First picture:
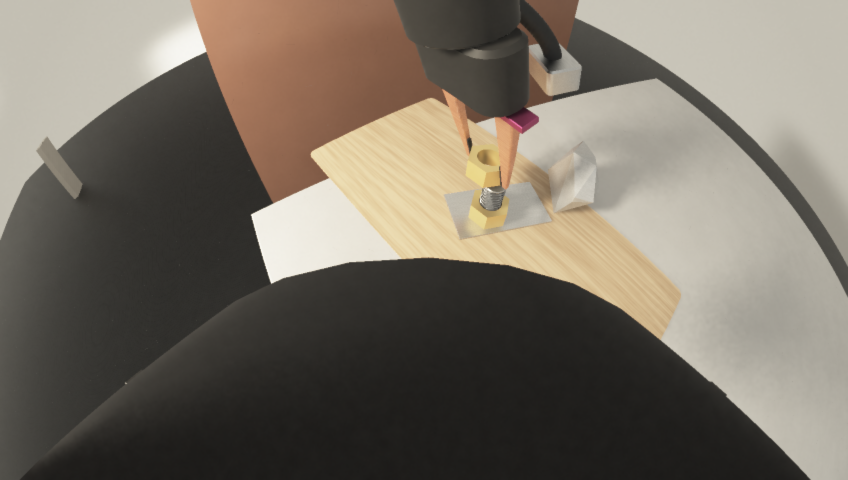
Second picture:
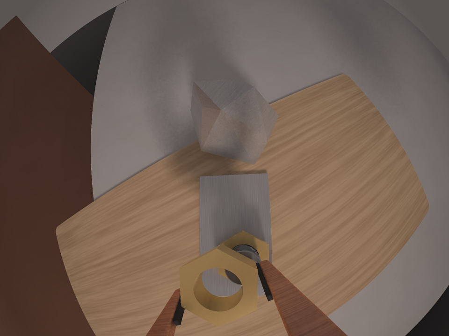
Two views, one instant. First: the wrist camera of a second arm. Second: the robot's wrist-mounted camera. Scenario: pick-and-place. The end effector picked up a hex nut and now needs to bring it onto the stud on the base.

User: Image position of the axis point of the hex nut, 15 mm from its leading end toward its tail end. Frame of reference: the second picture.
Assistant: [219, 287]
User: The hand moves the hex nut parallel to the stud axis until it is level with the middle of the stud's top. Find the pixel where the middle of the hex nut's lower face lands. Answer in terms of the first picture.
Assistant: [485, 175]
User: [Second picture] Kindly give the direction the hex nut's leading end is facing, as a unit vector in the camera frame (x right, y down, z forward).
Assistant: [0.12, 0.28, 0.95]
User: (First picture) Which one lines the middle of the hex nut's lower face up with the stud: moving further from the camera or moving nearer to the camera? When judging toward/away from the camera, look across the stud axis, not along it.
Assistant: Nearer
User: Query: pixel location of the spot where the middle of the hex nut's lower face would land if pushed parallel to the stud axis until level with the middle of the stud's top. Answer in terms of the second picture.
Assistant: [223, 277]
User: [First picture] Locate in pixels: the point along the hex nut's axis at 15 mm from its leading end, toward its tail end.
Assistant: [488, 161]
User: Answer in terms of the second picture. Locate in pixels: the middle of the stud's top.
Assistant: [243, 268]
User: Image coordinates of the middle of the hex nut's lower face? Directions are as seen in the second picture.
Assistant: [222, 279]
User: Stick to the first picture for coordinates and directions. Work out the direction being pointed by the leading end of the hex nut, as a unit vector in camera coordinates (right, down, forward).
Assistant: [-0.01, 0.56, 0.83]
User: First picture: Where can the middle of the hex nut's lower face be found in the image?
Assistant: [486, 172]
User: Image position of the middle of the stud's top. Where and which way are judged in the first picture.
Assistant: [495, 183]
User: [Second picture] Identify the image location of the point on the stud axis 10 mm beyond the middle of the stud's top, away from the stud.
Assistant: [243, 272]
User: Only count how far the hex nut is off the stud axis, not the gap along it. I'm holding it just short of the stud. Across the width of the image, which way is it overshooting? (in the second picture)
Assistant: To the left.
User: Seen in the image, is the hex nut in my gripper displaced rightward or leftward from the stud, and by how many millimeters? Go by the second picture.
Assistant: Leftward, 11.1 mm
